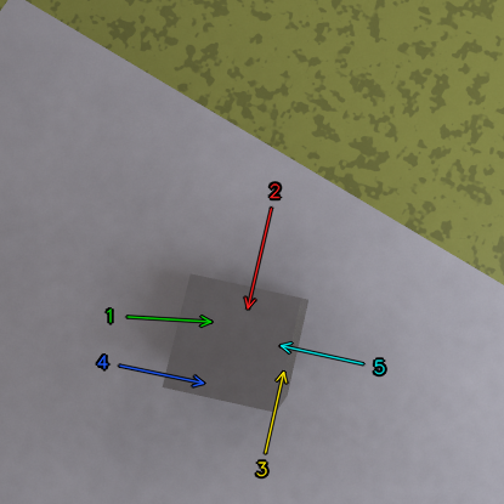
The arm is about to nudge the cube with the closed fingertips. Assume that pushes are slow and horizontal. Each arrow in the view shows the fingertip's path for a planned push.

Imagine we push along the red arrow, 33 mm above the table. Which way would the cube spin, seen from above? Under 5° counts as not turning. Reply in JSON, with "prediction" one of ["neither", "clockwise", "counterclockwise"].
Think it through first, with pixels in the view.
The push goes from (271, 208) to (247, 308).
In the view, it goes mostly down.
The center of mass is at (242, 339).
The push's line passes through the center of mass.
Pushing down, through the center of mass, slides it with almost no turn.
Answer: {"prediction": "neither"}
